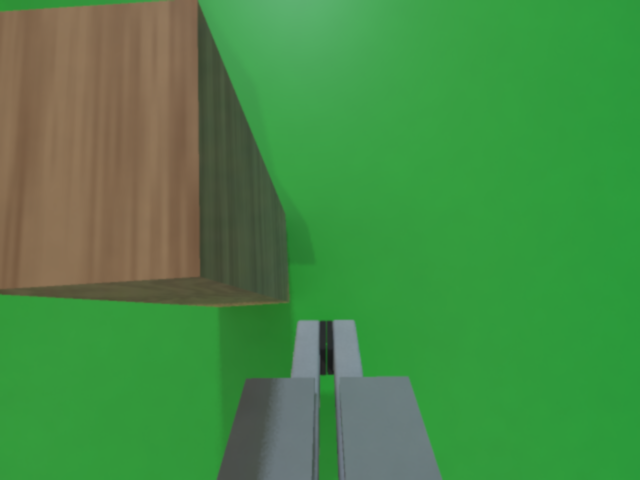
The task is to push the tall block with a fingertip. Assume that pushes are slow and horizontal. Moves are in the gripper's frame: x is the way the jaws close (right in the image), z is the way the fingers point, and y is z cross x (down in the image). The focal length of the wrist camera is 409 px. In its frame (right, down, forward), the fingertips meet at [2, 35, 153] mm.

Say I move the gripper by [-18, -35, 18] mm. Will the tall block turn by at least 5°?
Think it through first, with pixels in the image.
The push goes from [326, 332] to [278, 231].
In the image, it goes mostly up.
The center of mass is at [213, 230]. Projected to the push's height, it's at [243, 252].
The push's line passes right of the center of mass.
Pushing up, right of the center of mass, turns it counterclockwise.
Answer: Yes
